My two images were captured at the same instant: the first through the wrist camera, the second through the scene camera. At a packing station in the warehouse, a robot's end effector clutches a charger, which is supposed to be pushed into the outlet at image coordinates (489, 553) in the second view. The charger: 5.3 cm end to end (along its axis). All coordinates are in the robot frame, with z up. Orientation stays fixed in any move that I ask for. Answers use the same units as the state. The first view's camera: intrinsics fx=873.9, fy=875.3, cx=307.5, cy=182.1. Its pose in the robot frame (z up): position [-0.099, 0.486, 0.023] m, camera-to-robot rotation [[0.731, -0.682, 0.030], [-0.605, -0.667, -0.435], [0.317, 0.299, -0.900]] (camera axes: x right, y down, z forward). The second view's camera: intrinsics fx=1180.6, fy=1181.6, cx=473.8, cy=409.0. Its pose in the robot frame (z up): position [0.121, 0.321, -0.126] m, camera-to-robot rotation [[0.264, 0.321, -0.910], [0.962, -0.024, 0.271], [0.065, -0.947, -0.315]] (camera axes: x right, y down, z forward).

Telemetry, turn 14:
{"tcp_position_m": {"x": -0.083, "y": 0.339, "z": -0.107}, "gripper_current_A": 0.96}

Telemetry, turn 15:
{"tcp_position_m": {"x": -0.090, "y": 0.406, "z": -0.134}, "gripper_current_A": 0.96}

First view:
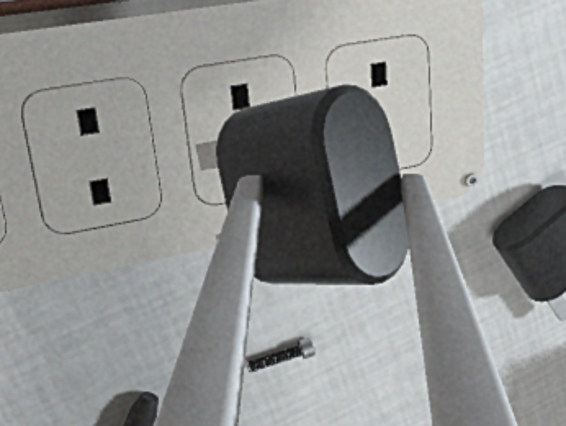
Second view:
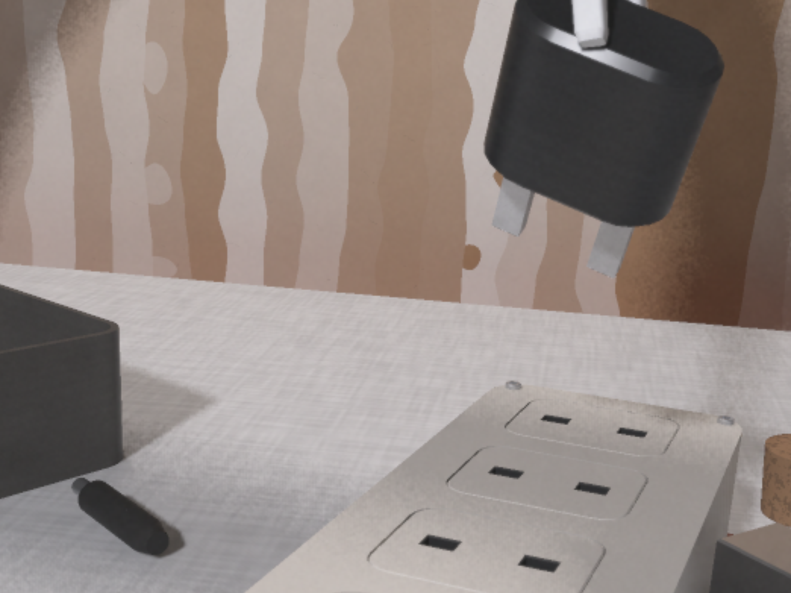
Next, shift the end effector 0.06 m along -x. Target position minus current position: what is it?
{"x": -0.060, "y": 0.000, "z": 0.000}
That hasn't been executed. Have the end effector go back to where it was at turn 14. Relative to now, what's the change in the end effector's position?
{"x": 0.007, "y": -0.067, "z": 0.027}
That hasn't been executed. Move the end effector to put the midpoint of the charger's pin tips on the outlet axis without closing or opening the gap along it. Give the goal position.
{"x": -0.072, "y": 0.391, "z": -0.134}
